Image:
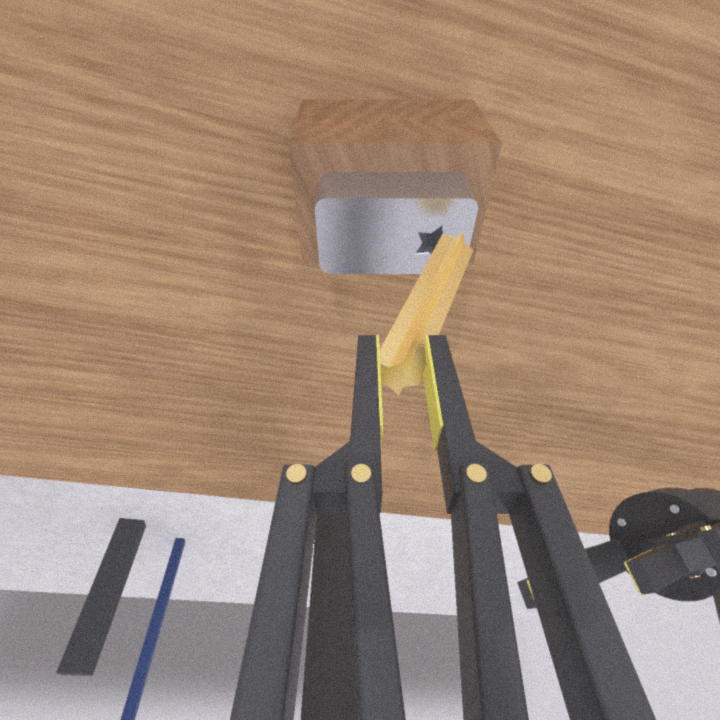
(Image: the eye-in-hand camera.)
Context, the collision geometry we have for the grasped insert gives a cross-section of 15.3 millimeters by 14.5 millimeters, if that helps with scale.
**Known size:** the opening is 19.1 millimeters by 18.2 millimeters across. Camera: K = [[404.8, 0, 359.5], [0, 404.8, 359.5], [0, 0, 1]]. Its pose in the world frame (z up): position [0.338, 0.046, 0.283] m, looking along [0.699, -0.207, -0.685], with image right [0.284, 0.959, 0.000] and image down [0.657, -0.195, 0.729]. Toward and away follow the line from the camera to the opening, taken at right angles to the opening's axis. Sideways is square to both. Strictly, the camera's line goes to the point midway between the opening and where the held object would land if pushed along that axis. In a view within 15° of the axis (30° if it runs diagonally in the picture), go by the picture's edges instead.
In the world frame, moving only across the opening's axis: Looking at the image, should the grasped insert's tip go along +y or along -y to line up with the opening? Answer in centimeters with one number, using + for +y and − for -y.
-0.87

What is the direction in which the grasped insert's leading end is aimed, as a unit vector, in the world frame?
[0.13, 0.36, -0.93]

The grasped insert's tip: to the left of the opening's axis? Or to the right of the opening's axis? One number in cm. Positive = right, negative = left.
0.93

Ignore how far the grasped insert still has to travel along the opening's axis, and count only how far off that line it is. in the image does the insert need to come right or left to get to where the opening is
left

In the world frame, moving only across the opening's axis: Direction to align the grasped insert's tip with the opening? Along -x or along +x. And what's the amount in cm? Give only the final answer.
+x, 0.83 cm

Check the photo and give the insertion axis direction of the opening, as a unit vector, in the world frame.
[0.00, 0.00, -1.00]

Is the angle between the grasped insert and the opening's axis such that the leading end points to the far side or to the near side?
far side

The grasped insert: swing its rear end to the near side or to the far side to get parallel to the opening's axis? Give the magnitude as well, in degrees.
far side, 10°

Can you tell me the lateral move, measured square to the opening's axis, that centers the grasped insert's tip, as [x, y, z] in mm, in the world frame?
[8.3, -8.7, 0.0]

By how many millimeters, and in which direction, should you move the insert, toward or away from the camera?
7.6 mm away from the camera

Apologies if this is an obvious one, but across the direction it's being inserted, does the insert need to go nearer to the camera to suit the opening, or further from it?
further

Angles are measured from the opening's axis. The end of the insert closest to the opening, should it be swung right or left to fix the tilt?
It should be swung left.
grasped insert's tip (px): (455, 246)
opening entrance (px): (433, 243)
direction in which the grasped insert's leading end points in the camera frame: [0.38, -0.66, 0.65]
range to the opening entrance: 21.3 cm
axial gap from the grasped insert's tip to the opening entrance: 2.00 cm
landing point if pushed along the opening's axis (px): (448, 224)
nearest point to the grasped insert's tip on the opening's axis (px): (438, 266)
